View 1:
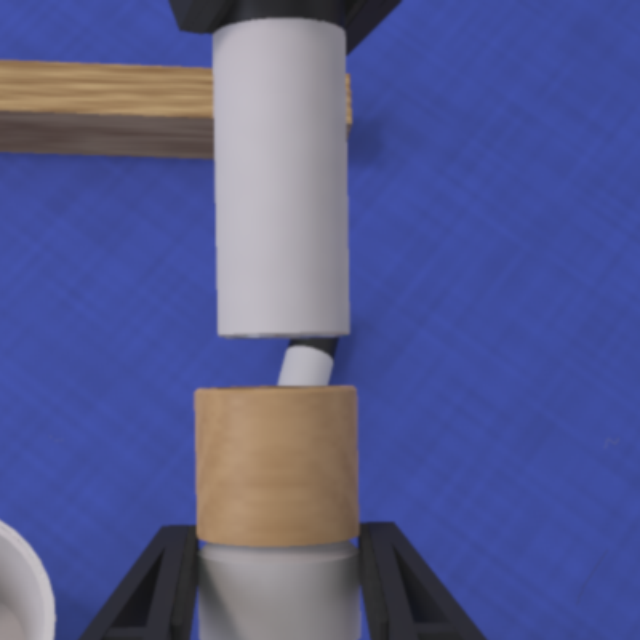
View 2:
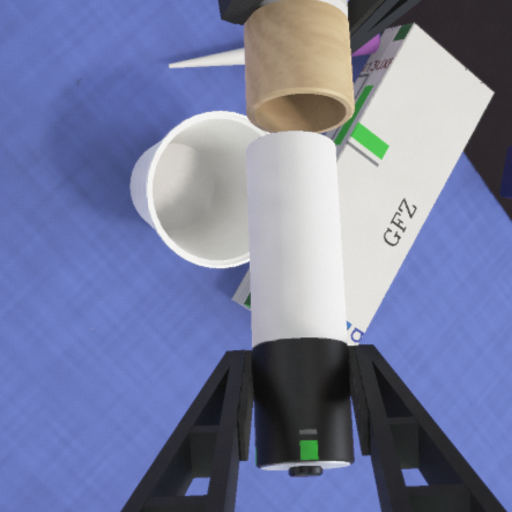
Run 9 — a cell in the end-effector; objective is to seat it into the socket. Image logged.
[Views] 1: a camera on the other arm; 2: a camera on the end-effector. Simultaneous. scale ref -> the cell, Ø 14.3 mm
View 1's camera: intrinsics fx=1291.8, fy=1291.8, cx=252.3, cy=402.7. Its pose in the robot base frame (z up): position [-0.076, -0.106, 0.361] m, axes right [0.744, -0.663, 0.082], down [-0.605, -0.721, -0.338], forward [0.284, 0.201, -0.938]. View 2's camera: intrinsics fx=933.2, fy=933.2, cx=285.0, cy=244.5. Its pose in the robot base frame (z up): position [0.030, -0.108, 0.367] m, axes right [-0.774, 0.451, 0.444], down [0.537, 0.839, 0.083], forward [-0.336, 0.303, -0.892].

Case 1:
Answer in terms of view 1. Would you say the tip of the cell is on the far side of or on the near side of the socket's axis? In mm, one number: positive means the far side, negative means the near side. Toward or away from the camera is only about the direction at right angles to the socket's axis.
1.7
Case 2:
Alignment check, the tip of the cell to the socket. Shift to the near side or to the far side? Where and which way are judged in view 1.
Near side
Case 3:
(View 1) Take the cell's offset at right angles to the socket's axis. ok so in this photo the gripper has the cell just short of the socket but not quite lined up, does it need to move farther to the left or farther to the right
farther to the left
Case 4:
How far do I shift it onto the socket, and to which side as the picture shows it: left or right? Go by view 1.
1.0 mm to the left
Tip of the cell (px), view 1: (283, 337)
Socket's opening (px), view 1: (275, 387)
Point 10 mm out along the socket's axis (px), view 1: (274, 294)
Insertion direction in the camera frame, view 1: [0.02, 1.00, 0.03]
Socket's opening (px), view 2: (300, 114)
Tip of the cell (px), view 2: (290, 147)
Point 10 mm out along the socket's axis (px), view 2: (303, 172)
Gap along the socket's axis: 5.3 mm
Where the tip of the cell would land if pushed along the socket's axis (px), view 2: (289, 117)
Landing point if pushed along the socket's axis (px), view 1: (284, 386)
